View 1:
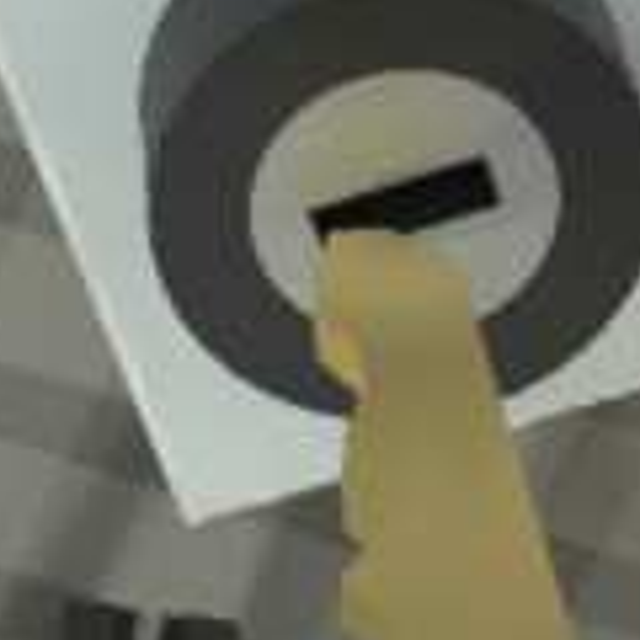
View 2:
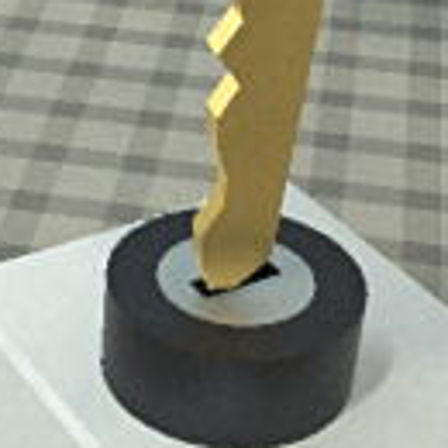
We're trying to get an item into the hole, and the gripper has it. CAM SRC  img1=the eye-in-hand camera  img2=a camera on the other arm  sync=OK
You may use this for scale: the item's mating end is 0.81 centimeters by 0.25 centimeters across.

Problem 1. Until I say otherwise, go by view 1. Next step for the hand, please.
Tilt the item's back end 2° left and 3° toward the camera, pivoting on its tip. Twist it 16° counterclockwise, as seen from its back end. Shift the item 0.2 cm right and 0.1 cm toward the camera. Then push it straight in.
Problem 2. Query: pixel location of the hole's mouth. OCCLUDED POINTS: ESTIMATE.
(404, 207)
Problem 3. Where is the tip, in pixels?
(358, 253)
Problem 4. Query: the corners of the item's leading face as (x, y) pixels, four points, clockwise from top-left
(330, 232), (384, 227), (385, 273), (332, 278)
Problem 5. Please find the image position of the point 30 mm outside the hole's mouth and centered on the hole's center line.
(490, 620)
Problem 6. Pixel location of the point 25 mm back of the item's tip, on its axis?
(451, 615)
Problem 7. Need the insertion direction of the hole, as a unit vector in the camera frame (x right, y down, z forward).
[-0.04, -0.43, 0.90]
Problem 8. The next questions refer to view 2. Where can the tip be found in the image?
(217, 279)
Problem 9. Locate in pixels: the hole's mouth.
(235, 278)
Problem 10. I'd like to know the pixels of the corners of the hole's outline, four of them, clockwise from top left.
(187, 282), (264, 257), (283, 273), (205, 299)
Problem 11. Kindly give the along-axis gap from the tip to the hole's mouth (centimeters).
0.1 cm
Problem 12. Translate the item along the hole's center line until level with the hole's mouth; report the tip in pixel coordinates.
(216, 290)
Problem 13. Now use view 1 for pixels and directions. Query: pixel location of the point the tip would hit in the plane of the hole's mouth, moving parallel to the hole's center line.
(355, 238)
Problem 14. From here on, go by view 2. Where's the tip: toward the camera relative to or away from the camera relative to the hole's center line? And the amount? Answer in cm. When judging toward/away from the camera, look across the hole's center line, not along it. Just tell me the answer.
toward, 0.2 cm
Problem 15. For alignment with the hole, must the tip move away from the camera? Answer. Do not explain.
yes
